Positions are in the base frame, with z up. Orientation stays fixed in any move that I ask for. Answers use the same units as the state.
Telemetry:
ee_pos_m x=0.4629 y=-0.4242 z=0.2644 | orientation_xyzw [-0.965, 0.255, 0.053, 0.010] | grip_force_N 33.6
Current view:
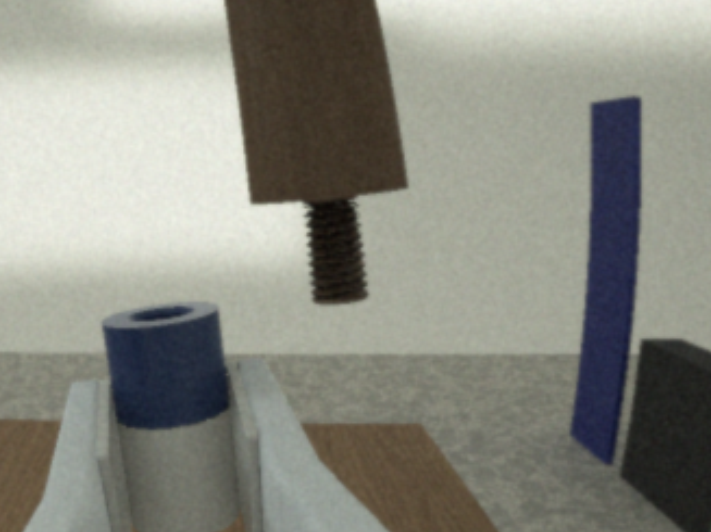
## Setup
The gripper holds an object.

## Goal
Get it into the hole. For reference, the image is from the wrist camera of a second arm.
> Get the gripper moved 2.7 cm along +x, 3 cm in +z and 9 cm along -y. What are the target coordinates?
x=0.4899 y=-0.5142 z=0.2944
